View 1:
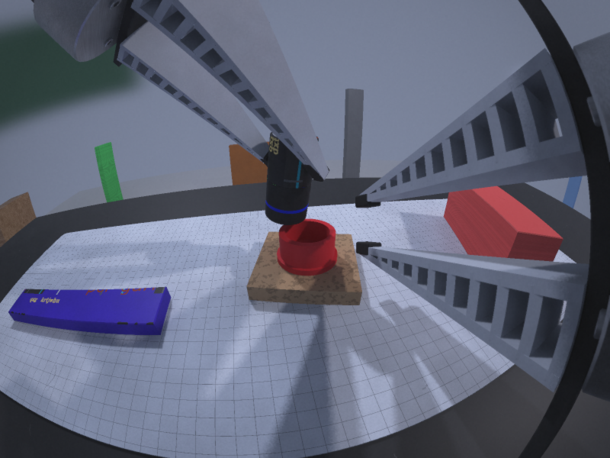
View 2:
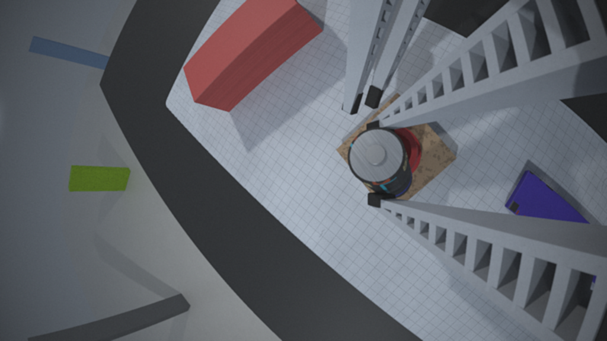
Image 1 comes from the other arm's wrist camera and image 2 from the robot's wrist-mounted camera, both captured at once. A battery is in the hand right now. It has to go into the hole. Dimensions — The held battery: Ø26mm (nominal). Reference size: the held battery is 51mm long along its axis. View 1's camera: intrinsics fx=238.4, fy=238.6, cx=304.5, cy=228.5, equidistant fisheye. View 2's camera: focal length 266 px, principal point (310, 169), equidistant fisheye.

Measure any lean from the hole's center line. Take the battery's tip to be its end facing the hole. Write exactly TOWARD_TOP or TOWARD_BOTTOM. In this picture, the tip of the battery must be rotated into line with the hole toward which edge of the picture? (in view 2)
TOWARD_TOP
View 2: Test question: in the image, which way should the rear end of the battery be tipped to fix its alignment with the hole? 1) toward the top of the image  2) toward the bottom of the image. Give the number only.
2
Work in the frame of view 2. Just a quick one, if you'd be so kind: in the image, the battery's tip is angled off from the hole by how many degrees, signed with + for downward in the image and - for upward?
+11°
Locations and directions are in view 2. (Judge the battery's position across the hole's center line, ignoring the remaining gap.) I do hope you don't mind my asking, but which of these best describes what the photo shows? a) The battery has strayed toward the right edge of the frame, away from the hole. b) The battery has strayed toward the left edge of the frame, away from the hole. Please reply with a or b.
a
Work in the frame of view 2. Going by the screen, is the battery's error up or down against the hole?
The error is down on the screen.
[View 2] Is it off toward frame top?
No
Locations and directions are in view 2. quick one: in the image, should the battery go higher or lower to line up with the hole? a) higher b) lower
a
